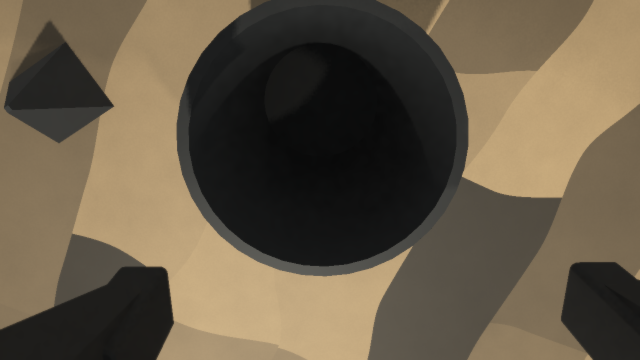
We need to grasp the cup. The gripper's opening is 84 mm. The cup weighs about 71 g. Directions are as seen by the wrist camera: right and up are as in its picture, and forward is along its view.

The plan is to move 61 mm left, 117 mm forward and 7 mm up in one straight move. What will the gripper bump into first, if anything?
The cup

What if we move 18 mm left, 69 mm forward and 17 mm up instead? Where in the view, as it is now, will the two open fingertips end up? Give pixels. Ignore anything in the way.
(182, 202) and (416, 200)

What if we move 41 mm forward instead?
(214, 263) and (493, 260)

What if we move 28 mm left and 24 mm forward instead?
(94, 274) and (411, 271)

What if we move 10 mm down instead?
(171, 344) and (564, 340)

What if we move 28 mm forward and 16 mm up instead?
(203, 213) and (511, 210)

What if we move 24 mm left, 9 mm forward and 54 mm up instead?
(79, 57) and (438, 54)
